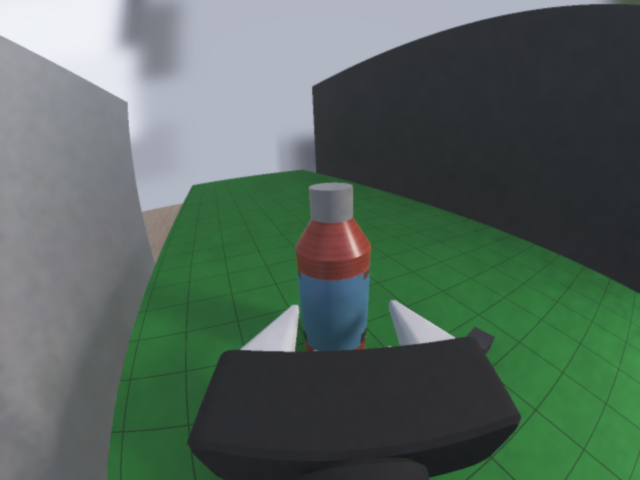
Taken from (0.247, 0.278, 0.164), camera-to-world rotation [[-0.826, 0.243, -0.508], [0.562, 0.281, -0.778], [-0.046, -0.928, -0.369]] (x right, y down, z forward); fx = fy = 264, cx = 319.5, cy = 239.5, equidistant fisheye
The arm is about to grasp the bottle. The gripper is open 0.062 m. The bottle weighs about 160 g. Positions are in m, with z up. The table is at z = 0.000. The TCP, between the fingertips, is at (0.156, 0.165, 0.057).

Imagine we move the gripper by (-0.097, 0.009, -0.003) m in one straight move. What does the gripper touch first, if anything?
The bottle

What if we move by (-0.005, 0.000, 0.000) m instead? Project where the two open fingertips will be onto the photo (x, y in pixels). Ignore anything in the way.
(304, 306) and (393, 302)

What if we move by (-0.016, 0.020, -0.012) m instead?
(336, 327) and (423, 321)

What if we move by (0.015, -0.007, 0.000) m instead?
(274, 311) and (366, 308)

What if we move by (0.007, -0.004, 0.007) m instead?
(285, 300) and (378, 297)

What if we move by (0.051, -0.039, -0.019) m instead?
(219, 325) and (298, 327)

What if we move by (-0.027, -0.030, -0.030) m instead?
(311, 309) and (382, 305)

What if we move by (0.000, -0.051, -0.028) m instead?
(272, 306) and (343, 304)
